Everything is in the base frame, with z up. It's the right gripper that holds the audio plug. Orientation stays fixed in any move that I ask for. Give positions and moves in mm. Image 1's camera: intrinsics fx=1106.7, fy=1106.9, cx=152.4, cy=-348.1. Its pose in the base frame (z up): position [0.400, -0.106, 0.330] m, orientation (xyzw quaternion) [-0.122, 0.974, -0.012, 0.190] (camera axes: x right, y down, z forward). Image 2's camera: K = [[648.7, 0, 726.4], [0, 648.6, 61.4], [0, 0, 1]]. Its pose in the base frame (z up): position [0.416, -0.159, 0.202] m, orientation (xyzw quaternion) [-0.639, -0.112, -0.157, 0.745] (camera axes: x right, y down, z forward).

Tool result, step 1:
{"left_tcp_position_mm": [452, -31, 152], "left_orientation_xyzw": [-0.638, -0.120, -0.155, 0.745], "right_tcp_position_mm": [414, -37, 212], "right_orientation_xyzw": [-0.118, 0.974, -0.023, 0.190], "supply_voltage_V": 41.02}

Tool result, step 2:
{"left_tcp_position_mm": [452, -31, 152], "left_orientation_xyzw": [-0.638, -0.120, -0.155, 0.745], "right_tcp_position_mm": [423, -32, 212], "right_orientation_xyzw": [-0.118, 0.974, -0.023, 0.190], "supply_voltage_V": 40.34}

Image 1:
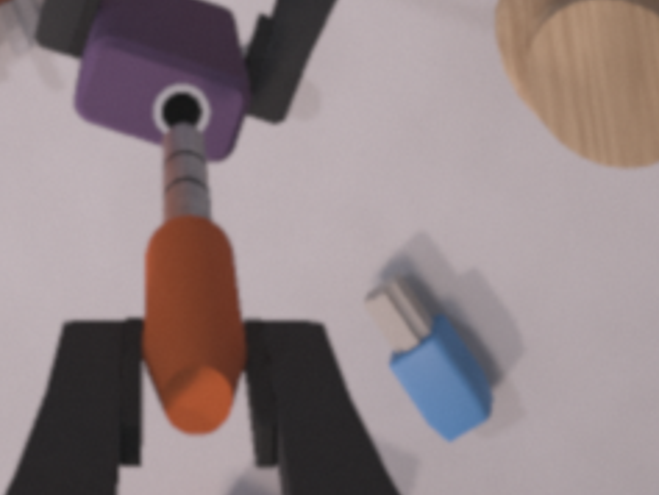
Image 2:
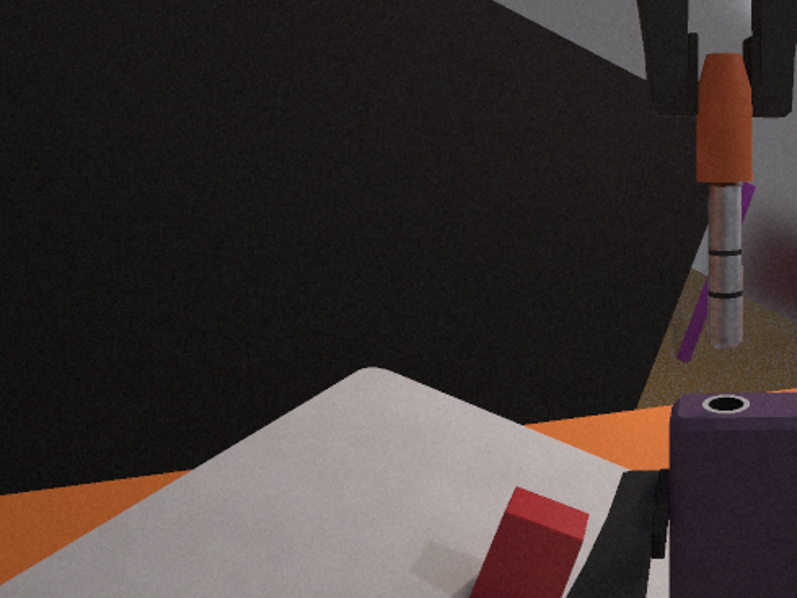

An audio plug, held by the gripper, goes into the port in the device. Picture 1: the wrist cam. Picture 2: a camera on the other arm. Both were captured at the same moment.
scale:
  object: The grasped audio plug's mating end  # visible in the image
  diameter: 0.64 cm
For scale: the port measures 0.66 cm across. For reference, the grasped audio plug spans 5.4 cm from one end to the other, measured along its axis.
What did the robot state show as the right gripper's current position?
[423, -32, 212]
